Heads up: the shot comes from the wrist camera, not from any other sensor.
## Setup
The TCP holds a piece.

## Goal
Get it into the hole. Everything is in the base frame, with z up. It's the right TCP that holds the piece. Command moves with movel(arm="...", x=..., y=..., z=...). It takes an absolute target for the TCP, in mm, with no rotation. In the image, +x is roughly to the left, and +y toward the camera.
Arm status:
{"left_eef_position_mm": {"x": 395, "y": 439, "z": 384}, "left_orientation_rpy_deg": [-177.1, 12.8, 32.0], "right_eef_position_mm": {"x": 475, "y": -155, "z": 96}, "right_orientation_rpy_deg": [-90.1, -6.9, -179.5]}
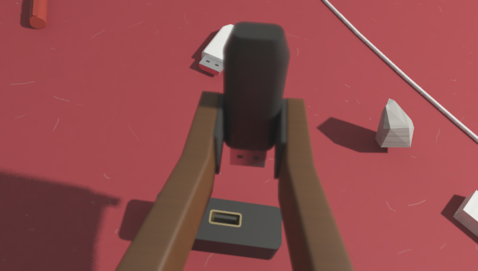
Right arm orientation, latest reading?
[-90.1, -6.9, -179.5]

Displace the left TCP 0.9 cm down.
movel(arm="left", x=395, y=439, z=375)

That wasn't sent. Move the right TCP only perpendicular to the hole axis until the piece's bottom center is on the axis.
movel(arm="right", x=478, y=-152, z=96)
